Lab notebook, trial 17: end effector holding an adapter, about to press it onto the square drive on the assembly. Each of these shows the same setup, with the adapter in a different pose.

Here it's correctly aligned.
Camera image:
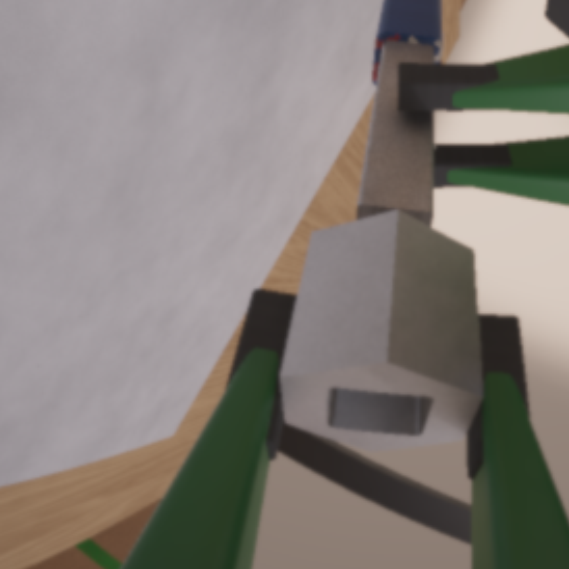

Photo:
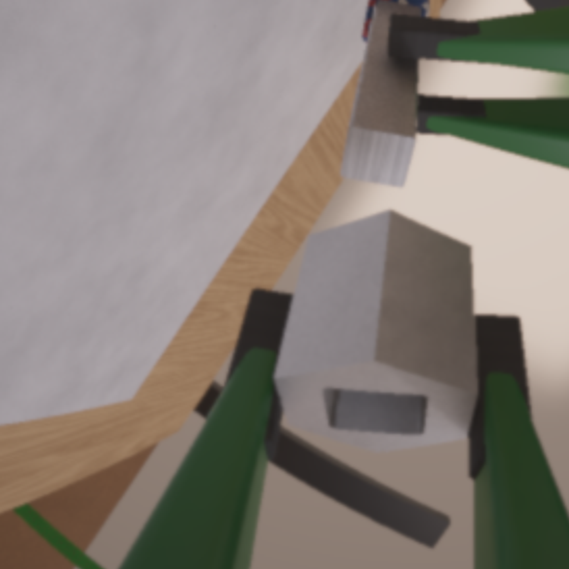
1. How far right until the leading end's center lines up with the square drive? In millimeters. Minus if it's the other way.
-4.1
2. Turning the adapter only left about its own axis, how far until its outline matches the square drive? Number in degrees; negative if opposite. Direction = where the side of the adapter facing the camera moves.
-9

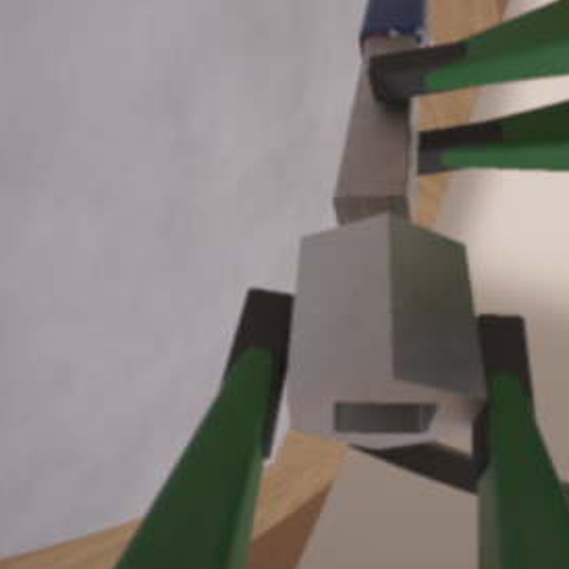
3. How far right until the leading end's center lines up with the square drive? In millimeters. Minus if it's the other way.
-1.9
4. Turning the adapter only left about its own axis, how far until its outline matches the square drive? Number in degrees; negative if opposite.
12

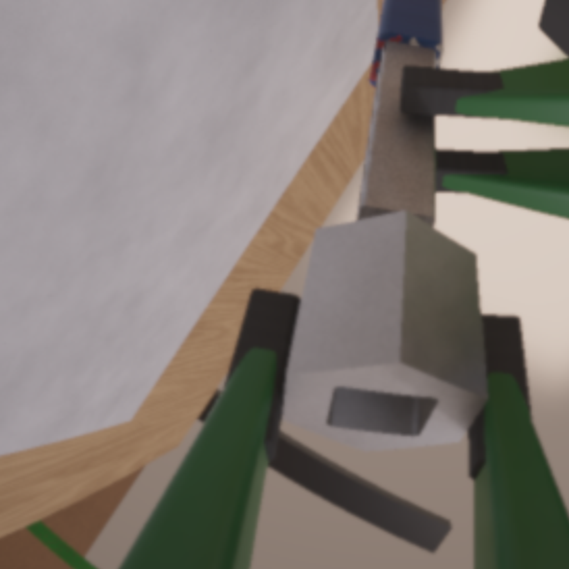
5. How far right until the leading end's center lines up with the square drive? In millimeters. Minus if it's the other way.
0.1
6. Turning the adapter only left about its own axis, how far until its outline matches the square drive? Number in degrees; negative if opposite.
0

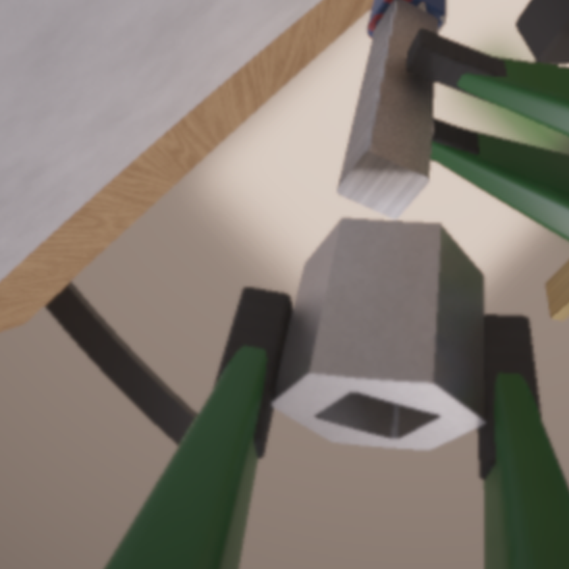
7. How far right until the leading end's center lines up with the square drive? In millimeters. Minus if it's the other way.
-3.6
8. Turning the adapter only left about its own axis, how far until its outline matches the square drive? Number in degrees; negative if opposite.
0
